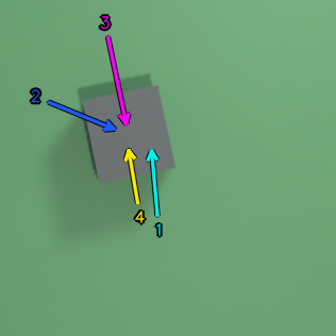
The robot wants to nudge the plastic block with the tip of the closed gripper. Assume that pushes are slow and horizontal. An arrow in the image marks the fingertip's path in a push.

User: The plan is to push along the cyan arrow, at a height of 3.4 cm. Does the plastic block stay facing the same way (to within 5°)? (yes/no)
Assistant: no
